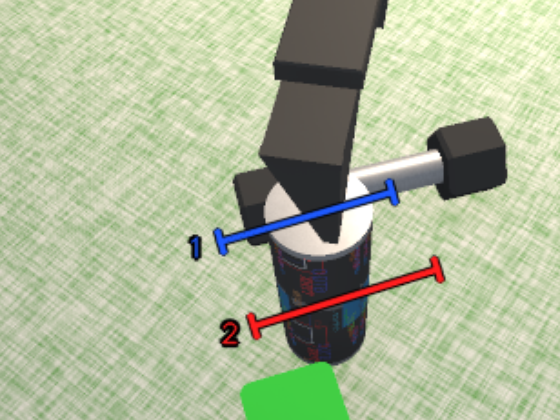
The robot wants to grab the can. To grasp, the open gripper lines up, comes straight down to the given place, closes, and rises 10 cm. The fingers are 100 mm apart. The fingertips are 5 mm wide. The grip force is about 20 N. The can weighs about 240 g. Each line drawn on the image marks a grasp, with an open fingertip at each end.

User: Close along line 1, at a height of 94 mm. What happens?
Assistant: It slips out as the fingers close.
